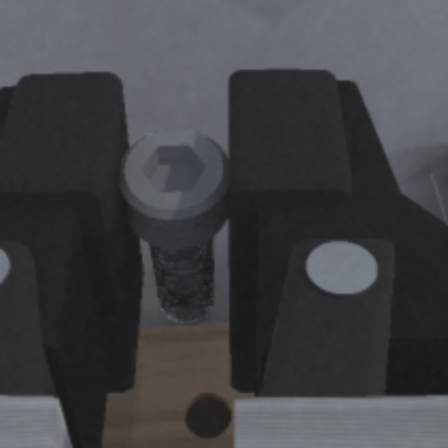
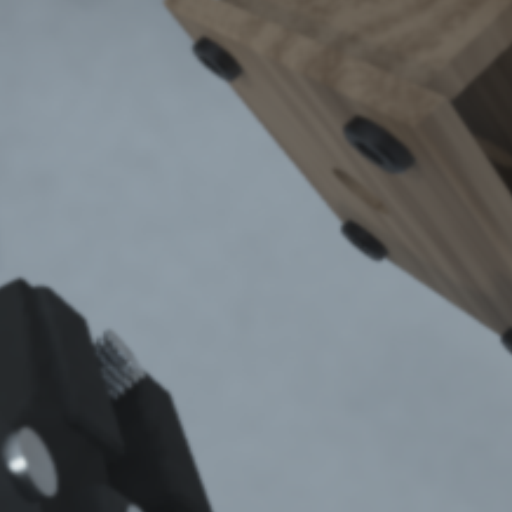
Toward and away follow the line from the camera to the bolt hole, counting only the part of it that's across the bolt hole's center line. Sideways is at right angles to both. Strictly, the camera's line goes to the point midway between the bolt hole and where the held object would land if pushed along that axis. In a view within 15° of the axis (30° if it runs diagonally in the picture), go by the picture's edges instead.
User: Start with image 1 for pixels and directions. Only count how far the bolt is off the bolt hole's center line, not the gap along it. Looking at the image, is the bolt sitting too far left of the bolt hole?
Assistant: Yes
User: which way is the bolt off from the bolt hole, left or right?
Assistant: left
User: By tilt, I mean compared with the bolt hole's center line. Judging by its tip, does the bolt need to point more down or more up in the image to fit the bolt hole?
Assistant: up
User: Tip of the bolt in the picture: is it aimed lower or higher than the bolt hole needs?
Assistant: lower
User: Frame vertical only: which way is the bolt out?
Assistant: Toward the top
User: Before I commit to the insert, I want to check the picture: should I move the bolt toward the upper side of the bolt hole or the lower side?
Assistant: Move it toward the lower side in the picture.
